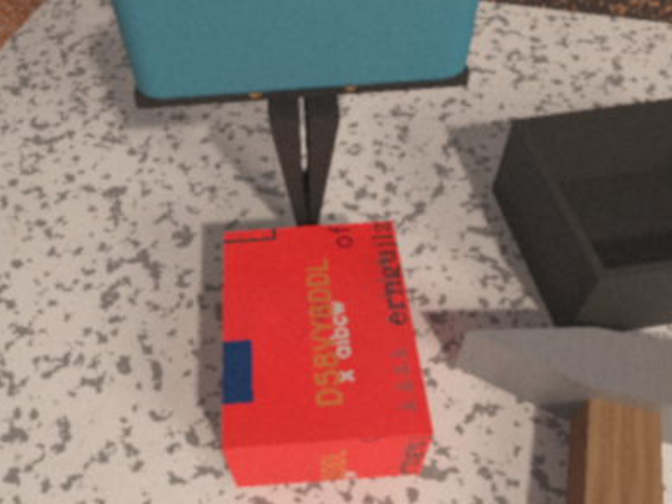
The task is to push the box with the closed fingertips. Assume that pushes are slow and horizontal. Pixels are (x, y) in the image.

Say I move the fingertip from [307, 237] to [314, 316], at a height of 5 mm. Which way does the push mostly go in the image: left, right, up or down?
down

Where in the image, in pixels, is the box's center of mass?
[317, 348]

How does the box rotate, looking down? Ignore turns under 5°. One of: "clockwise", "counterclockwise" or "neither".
neither
